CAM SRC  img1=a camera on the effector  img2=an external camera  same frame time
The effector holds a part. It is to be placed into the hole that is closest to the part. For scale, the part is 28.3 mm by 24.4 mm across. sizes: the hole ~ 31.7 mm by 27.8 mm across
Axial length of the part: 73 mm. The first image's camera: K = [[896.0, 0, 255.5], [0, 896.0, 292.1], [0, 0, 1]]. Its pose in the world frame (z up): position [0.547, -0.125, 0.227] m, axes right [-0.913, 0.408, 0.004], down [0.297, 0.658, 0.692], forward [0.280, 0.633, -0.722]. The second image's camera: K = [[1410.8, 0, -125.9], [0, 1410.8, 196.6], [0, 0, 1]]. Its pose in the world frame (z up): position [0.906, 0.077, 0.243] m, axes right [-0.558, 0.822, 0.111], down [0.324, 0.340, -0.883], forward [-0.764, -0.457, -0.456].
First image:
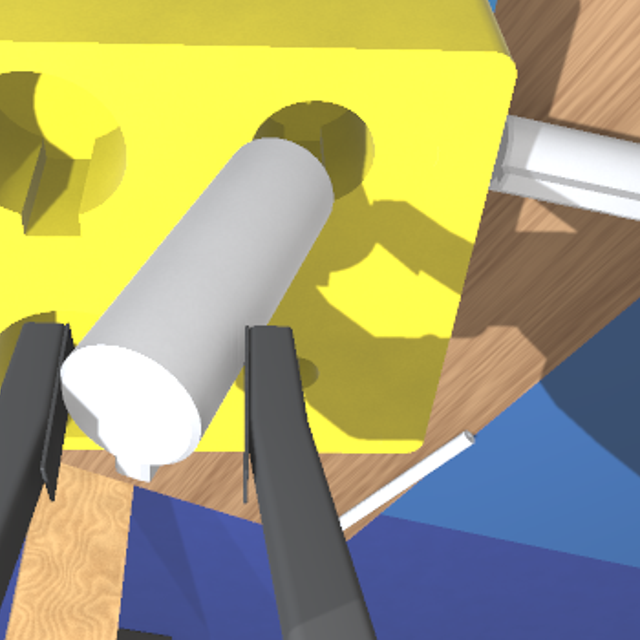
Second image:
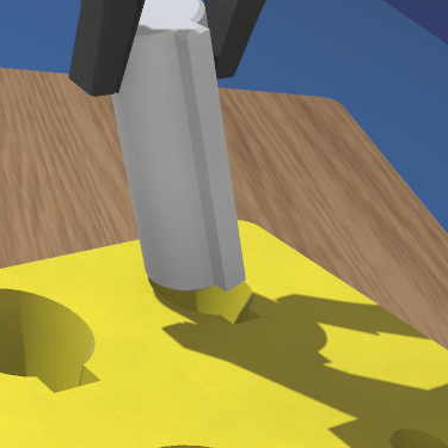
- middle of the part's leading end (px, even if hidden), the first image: (280,187)
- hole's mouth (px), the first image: (312,155)
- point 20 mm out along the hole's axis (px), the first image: (316,211)
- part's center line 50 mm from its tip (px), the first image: (186,324)
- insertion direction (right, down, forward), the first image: [0.00, -0.69, 0.72]
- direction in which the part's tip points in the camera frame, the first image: [0.35, -0.56, 0.75]
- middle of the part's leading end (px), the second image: (193,263)
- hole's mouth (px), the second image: (200,286)
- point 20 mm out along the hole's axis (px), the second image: (217,219)
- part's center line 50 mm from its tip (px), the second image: (164,97)
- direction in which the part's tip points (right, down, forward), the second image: [0.25, 0.82, 0.52]
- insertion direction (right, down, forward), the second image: [-0.11, 0.88, 0.46]
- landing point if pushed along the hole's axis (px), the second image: (185,294)
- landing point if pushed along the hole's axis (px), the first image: (279,161)

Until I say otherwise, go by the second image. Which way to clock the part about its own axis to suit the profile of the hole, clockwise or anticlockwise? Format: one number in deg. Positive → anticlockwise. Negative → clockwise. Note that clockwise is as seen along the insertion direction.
0

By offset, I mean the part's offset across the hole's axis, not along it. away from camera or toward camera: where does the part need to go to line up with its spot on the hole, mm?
away from camera, 6.7 mm

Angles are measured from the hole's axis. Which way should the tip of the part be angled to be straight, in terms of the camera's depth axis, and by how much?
Toward the camera, 12°

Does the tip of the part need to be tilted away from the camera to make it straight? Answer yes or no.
no

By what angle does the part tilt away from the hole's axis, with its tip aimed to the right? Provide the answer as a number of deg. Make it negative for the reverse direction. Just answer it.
18

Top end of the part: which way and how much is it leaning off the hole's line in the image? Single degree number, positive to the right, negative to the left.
-18°
